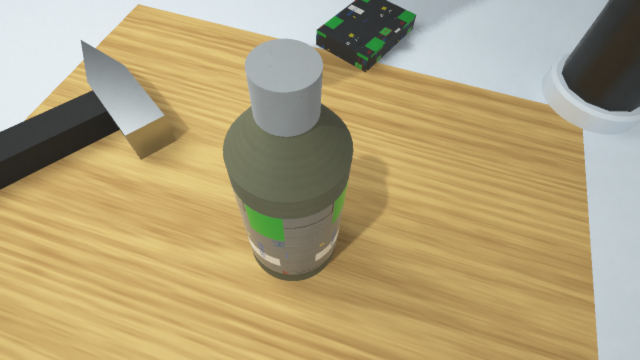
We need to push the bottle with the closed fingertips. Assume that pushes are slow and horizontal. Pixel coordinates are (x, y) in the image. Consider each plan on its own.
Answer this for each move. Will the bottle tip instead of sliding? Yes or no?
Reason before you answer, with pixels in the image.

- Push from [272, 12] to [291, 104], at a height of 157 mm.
Center of mass: [291, 194]
The push is 157 mm up, and the edge of the base is 30 mm past the center of mass.
Tipping takes table friction over about 0.2, and most tables have more.
Answer: Yes

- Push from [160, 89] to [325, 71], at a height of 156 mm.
Center of mass: [291, 194]
The push is 156 mm up, and the edge of the base is 30 mm past the center of mass.
Tipping takes table friction over about 0.2, and most tables have more.
Answer: Yes
